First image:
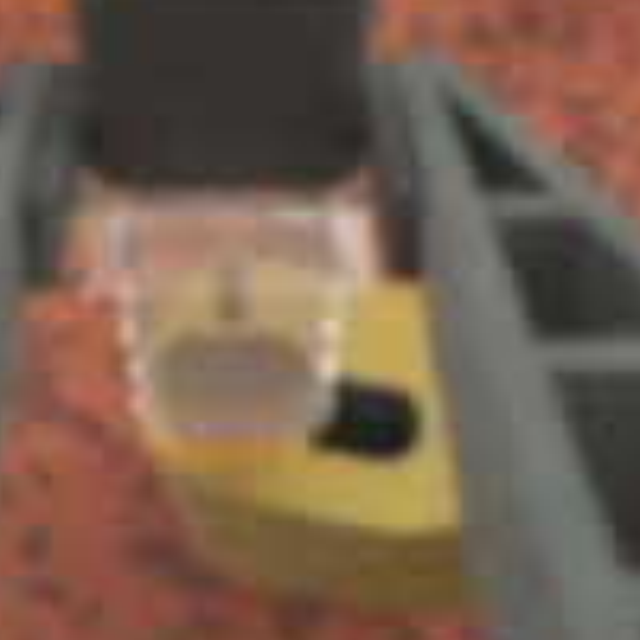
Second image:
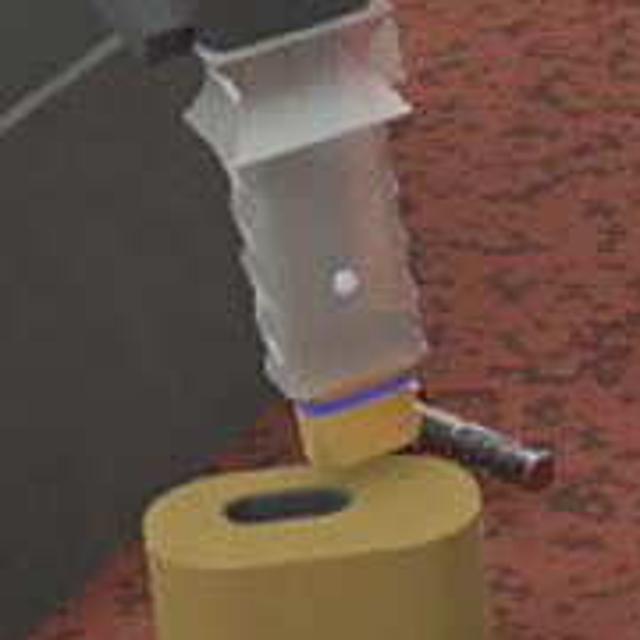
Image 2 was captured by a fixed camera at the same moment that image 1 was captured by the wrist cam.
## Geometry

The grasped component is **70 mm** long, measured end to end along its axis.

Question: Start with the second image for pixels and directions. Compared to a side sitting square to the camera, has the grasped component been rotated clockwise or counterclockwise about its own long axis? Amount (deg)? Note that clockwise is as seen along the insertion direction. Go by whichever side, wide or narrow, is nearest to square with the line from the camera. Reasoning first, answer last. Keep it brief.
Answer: Across its tip, its midline runs from (313, 462) to (415, 426)
Square to the camera, that would run from (309, 455) to (419, 433)
So it's rolled about 16° counterclockwise
So: counterclockwise, 16°

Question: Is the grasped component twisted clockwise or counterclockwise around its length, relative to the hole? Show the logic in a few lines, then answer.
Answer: Across its tip, its midline runs from (313, 462) to (415, 426)
Matched to the hole, that would run from (309, 455) to (419, 433)
So it's rolled about 15° counterclockwise
So: counterclockwise

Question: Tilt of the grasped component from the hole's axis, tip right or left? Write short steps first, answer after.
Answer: Tip at (364, 444)
30 mm back along its center line: (312, 184)
If it were straight, that would be at (336, 167)
The difference has a component of 26.1 px left
At about 10.27 px/mm, that's 26.1 / 10.27 = 2.5 mm
Its top leans asin(2.5 / 30) = 5° that way, so its tip points right
So: right

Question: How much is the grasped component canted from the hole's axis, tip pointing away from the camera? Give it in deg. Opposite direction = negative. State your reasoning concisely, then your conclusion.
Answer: Tip at (364, 444)
30 mm back along its center line: (312, 184)
If it were straight, that would be at (336, 167)
The difference has a component of 11.4 px closer to the camera
At about 3.66 px/mm, that's 11.4 / 3.66 = 3.1 mm
Its top leans asin(3.1 / 30) = 6° that way, so its tip points farther from the camera
So: 6

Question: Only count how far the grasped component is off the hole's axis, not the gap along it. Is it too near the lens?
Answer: No

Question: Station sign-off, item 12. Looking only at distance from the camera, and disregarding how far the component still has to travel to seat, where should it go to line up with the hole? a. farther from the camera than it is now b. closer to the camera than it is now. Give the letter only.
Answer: b
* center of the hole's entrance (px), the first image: (348, 417)
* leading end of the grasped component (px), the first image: (234, 434)
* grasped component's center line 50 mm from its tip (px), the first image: (224, 103)
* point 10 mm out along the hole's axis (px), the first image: (339, 375)
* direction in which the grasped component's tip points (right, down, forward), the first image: [0.00, 0.58, 0.82]
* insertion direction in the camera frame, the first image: [0.11, 0.51, 0.85]
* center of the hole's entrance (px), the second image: (287, 504)
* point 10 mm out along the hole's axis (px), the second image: (277, 414)
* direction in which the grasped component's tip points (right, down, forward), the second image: [0.12, 0.81, 0.57]
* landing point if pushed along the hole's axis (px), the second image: (367, 475)
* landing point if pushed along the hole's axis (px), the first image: (239, 447)
